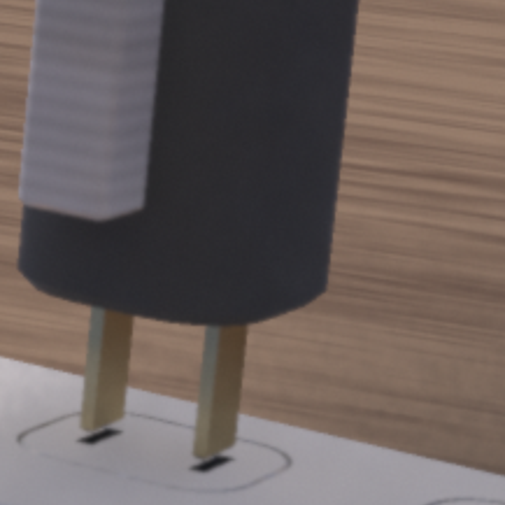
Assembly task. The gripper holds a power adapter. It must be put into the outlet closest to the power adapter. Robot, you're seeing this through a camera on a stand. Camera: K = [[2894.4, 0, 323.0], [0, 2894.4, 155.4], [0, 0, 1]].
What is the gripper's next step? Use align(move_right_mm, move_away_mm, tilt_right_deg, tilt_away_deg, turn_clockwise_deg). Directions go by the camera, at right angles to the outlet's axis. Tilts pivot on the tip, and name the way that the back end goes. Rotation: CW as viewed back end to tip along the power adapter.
align(-0.1, 0.0, 0, 0, 0)

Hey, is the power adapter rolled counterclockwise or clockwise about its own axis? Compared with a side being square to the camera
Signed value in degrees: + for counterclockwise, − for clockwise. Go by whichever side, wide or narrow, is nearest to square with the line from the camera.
-27

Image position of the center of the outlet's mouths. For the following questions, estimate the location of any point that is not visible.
[155, 449]

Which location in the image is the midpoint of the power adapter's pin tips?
[157, 439]

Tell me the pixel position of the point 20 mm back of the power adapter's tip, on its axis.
[177, 243]

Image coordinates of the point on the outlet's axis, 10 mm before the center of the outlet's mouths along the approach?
[165, 352]

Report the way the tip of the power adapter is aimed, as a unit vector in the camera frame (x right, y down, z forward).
[-0.11, 0.98, 0.18]

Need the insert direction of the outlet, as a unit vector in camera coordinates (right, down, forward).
[-0.11, 0.98, 0.18]

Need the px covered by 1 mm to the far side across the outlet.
2.9

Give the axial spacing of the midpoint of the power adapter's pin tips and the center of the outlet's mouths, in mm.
1.1

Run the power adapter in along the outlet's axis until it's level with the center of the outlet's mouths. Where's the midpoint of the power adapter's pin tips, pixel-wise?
[156, 450]
